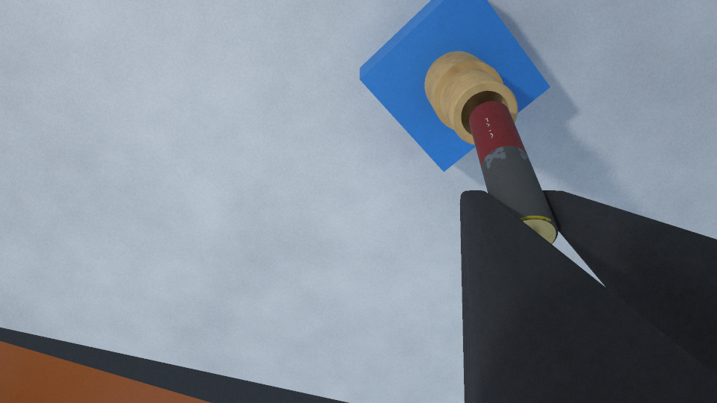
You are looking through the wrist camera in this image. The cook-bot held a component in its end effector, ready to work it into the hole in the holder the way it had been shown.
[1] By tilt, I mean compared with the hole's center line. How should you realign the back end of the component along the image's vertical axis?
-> Tilt it up
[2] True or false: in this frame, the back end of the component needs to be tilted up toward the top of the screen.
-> True
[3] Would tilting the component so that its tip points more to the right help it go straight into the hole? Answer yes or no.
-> no
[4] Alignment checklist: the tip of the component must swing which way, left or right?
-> left
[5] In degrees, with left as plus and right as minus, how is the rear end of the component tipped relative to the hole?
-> +3°
